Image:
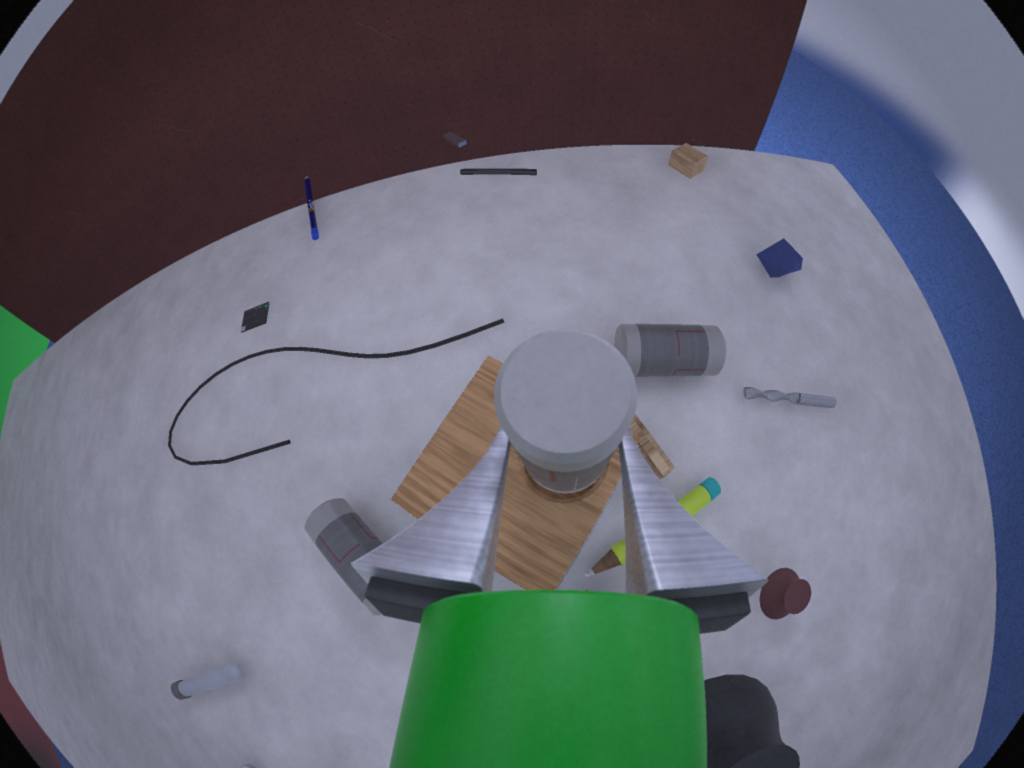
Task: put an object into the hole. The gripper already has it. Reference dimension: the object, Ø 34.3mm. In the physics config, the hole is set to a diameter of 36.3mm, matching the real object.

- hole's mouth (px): (564, 457)
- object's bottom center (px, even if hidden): (565, 452)
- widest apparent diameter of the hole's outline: 82 px
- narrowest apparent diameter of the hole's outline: 80 px
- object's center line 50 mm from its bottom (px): (565, 415)
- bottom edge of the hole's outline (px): (565, 498)
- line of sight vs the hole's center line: 11°
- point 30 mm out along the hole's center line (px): (568, 442)
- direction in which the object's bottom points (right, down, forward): [0.13, 0.38, 0.92]
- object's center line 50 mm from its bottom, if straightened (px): (576, 415)
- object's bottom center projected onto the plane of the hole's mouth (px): (563, 457)
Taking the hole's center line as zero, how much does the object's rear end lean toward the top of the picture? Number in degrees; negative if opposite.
0
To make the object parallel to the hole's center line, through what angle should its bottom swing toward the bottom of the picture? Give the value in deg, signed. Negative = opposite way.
0
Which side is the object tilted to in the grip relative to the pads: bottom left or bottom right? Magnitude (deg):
right, 3°
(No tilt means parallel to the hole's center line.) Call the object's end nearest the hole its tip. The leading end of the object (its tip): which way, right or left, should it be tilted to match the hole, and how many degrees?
Left, 3°
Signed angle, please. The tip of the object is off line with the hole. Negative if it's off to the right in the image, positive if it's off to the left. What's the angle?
-3°
